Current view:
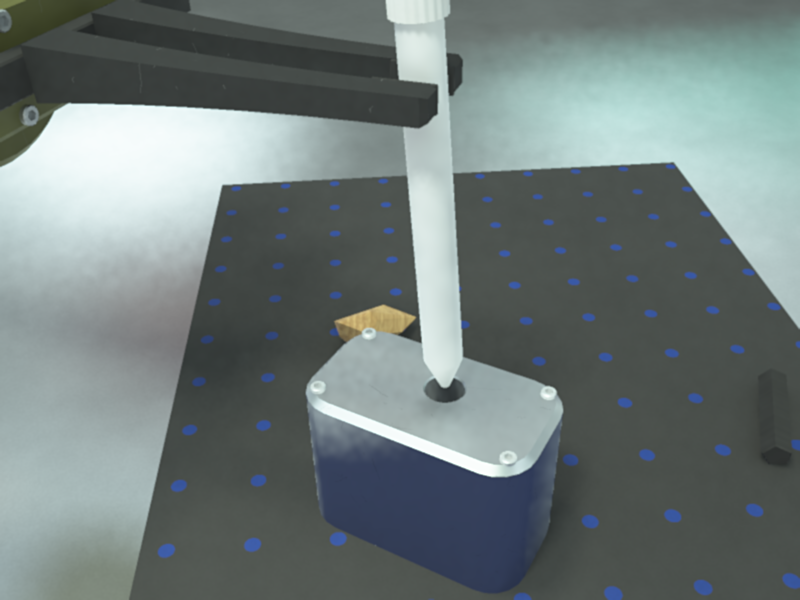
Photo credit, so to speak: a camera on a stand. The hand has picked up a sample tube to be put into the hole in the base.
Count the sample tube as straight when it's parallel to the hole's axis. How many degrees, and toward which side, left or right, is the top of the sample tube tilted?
4 degrees, left
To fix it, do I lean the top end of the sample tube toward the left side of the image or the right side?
Right side
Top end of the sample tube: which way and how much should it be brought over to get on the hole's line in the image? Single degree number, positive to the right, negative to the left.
4°
